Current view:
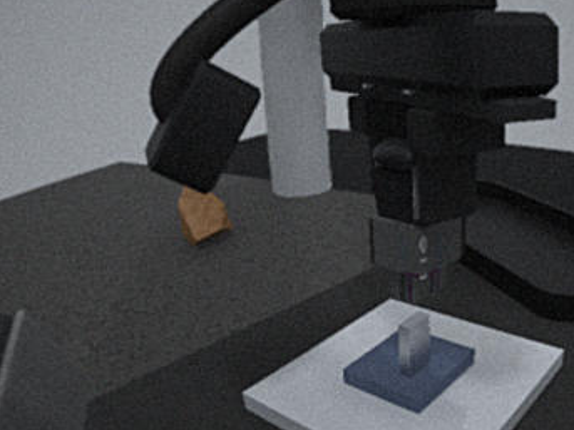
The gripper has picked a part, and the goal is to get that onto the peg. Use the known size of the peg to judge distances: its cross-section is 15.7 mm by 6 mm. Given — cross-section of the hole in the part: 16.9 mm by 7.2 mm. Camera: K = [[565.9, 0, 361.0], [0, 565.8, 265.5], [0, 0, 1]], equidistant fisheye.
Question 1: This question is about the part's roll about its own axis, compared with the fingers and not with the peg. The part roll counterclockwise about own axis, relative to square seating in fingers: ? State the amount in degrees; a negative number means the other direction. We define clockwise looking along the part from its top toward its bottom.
23

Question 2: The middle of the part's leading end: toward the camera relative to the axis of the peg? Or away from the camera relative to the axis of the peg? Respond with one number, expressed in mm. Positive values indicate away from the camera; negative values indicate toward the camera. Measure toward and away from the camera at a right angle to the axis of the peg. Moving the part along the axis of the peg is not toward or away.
-0.6

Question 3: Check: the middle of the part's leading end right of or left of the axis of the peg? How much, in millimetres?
2.2 mm right
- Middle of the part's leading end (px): [418, 290]
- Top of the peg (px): [414, 319]
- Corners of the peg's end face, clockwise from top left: [398, 325], [418, 310], [429, 314], [409, 328]
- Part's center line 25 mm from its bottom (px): [418, 235]
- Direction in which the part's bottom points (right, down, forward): [0.05, 0.91, 0.40]
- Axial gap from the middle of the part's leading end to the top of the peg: 14.7 mm
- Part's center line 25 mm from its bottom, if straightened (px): [417, 235]
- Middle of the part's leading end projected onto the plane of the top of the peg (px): [419, 320]
